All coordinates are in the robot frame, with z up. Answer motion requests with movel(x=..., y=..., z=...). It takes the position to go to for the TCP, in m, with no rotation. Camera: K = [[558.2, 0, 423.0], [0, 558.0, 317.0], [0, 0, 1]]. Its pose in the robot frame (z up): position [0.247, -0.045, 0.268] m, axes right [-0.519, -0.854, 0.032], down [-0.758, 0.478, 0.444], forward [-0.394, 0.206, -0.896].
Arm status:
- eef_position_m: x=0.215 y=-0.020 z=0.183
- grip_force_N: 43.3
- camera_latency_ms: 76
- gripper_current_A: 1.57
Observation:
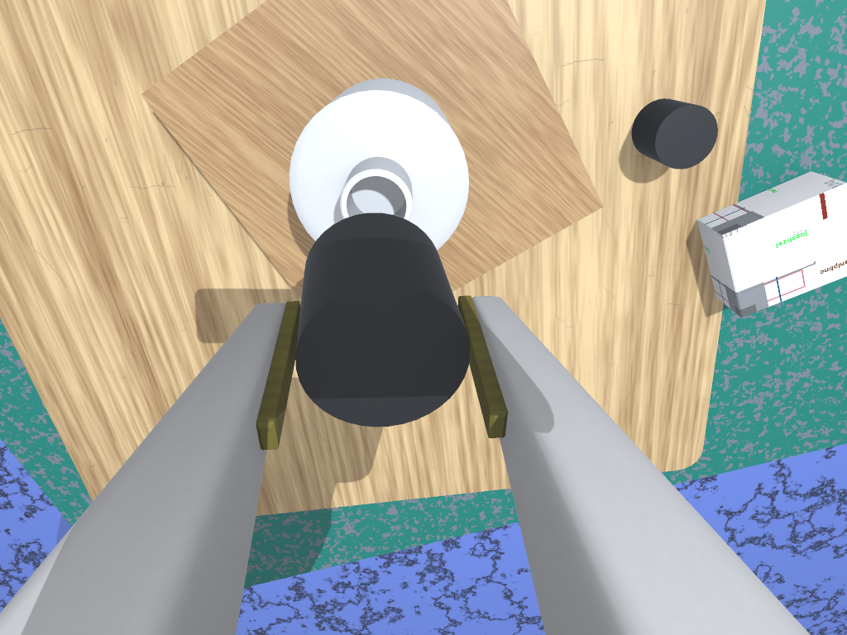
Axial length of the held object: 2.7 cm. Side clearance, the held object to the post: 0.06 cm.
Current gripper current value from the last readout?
1.57 A

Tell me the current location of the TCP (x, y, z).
x=0.215 y=-0.020 z=0.183
